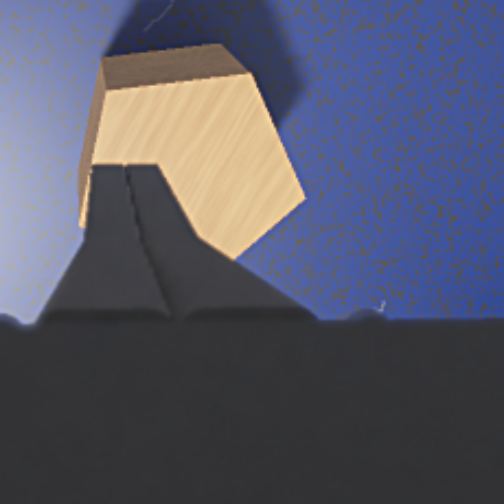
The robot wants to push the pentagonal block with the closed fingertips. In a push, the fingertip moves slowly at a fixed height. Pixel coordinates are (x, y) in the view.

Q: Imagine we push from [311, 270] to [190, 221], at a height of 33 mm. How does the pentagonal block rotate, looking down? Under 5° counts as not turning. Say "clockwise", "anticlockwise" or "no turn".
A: clockwise
